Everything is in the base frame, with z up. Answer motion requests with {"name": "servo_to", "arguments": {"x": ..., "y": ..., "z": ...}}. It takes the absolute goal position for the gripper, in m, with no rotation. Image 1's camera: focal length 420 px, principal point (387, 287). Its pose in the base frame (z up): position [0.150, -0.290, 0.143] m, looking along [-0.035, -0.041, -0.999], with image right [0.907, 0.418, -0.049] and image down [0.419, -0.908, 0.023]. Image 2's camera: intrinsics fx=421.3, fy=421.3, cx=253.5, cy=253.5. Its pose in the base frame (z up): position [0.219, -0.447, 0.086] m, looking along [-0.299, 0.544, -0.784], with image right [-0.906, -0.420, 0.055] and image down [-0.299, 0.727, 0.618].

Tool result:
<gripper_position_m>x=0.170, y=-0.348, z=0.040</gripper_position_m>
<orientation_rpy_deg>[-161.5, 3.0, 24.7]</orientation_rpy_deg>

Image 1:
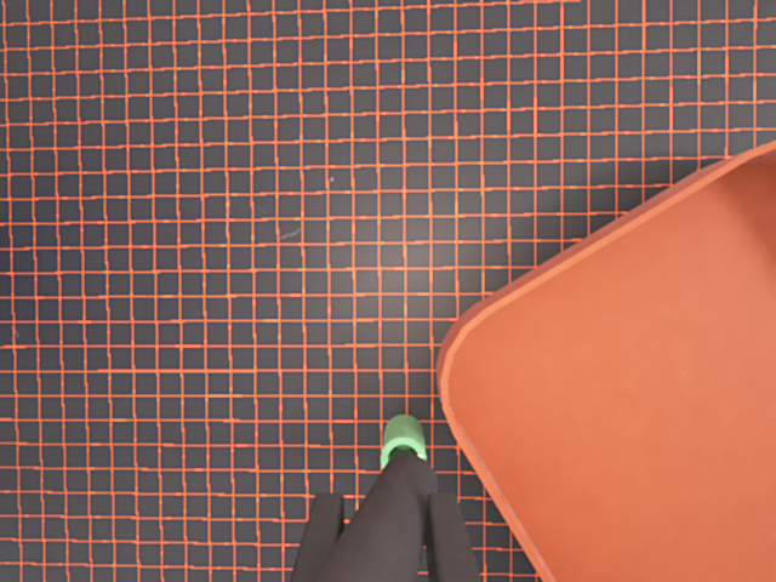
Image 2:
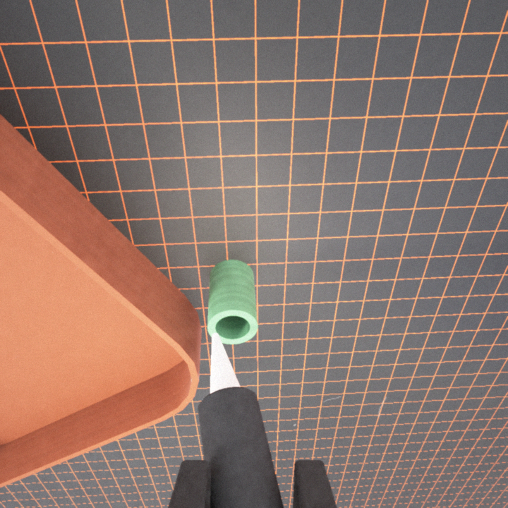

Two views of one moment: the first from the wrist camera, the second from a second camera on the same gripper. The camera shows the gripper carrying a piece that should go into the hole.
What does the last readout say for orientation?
[-161.5, 3.0, 24.7]
